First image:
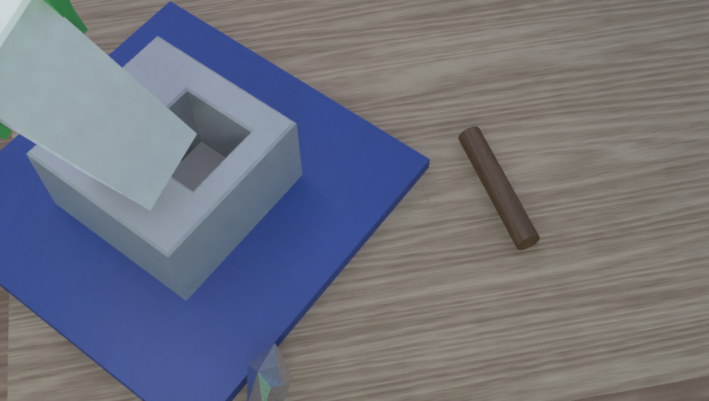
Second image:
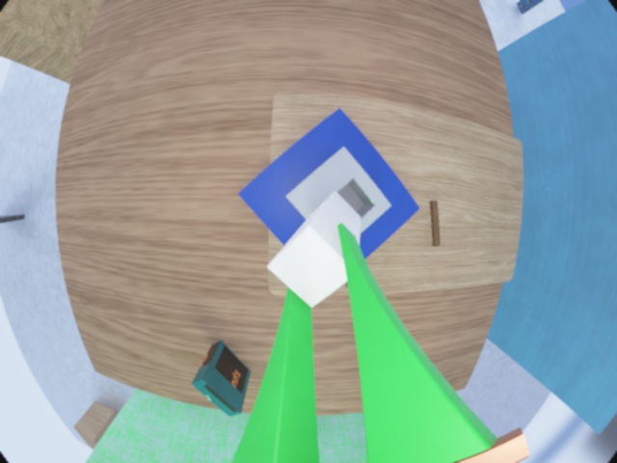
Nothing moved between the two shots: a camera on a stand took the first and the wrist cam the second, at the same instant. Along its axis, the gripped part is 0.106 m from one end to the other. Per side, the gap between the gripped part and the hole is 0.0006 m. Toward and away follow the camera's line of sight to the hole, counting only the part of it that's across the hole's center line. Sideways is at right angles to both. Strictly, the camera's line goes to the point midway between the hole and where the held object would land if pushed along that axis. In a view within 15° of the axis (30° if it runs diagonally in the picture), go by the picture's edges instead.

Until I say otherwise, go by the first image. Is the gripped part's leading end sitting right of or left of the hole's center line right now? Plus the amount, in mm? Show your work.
Tip at (141, 154), hole at (189, 138)
Gap along the axis ≈ 10.0 mm
Pushed straight in, it lands at (147, 169)
Its miss has a component of 50.1 px left
Scale that way ≈ 2.66 px/mm
Offset = 50.1 / 2.66 = 18.8 mm
Answer: Left, 18.8 mm
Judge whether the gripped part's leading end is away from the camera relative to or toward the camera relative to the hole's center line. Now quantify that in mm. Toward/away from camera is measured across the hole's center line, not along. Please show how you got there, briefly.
The first image: tip at (141, 154), hole at (189, 138)
The second image: tip at (335, 215), hole at (351, 203)
Let g be the gap along the axis, d the offset away from the first image's camera, and s the offset to the right in the first image
s ≈ -18.9 mm
In the first image it looks -1.2 mm out along the axis: 0.59 g + 0.81 d + 0.04 s = -1.2
In the second image it looks 12.8 mm across the axis (down is positive): -0.96 d - 0.28 s = 12.8
Solving: g = 10.0 mm, d = -7.8 mm
Answer: Toward, 7.8 mm
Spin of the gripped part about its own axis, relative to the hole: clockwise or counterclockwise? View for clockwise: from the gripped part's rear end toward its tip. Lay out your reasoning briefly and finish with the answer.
Across its tip, its midline runs from (120, 189) to (162, 120)
Matched to the hole, that would run from (117, 187) to (165, 121)
So it's rolled about 5° counterclockwise
Answer: Counterclockwise
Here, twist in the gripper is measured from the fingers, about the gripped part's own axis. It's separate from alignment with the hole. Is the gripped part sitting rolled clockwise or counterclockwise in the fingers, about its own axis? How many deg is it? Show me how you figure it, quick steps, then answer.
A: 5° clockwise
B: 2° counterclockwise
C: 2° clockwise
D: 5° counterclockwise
Across its tip, its midline runs from (120, 189) to (162, 120)
Square in the fingers, that would run from (117, 187) to (165, 121)
So it's rolled about 5° counterclockwise
Answer: D
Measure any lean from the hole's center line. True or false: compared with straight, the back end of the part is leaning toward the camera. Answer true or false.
true
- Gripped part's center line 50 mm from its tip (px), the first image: (69, 102)
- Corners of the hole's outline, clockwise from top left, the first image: (127, 145), (186, 89), (250, 130), (192, 190)
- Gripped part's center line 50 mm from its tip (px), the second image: (327, 233)
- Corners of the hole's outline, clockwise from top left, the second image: (327, 201), (353, 178), (375, 205), (349, 228)
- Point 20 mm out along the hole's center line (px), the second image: (356, 204)
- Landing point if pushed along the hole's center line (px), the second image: (333, 215)
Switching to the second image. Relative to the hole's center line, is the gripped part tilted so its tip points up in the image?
Yes
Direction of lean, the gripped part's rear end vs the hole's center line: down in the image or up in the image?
Down
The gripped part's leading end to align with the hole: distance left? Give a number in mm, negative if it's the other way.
-17.3
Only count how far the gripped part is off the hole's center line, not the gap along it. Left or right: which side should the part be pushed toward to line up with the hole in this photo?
right
